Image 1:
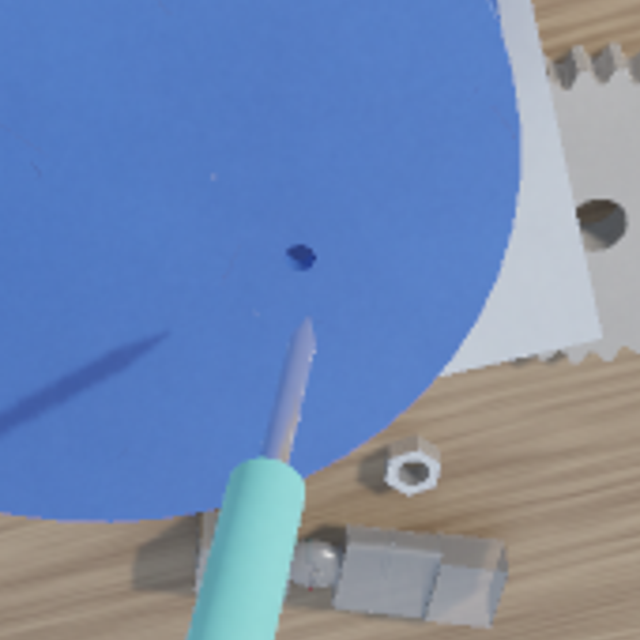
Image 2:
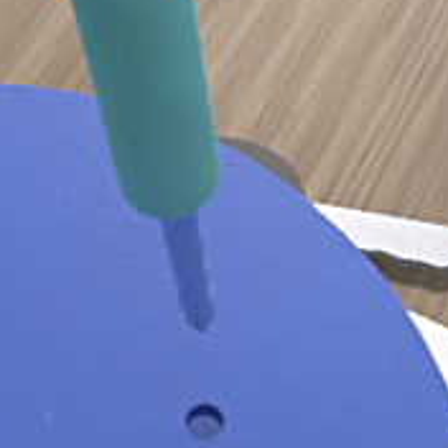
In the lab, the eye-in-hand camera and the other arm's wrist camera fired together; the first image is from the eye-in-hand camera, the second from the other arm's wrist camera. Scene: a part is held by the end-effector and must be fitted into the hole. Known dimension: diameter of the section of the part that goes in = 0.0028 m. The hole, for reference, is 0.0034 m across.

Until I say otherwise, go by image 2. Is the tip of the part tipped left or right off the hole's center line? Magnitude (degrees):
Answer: Right, 6 deg

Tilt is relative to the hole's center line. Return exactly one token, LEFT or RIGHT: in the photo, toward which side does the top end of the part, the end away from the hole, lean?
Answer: LEFT

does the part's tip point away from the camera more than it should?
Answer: yes

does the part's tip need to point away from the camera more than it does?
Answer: no

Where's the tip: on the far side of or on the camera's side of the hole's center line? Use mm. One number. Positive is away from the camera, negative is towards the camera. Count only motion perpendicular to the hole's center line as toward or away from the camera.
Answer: 1.3
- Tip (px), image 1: (307, 318)
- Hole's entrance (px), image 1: (299, 258)
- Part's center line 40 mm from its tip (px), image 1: (245, 575)
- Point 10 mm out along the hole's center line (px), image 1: (301, 310)
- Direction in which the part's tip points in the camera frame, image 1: [0.14, -0.66, 0.74]
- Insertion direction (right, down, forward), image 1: [-0.01, -0.67, 0.74]
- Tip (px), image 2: (202, 331)
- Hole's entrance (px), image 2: (204, 421)
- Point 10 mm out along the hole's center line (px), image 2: (208, 366)
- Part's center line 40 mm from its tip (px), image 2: (150, 83)
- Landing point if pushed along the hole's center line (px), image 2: (198, 406)
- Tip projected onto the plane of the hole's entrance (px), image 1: (305, 247)
